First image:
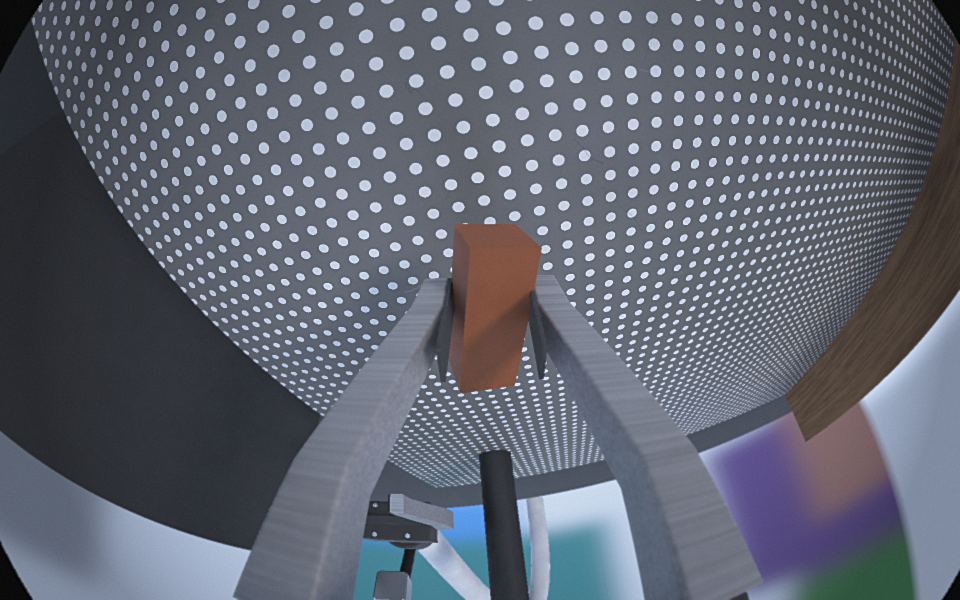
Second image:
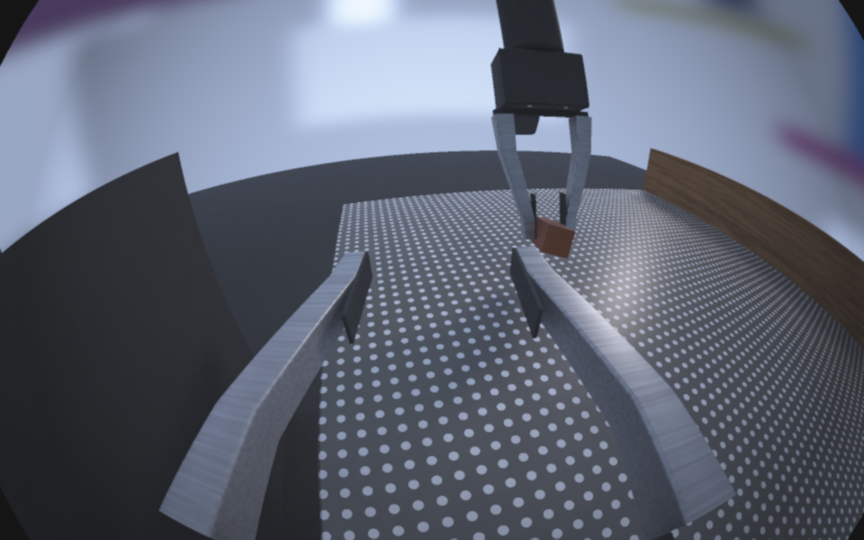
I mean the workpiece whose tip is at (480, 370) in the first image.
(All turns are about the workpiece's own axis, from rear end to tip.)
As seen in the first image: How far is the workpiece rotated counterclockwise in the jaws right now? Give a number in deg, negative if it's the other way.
16

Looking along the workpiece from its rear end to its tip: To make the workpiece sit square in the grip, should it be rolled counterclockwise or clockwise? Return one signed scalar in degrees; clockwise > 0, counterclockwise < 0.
16

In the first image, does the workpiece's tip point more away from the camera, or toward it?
away
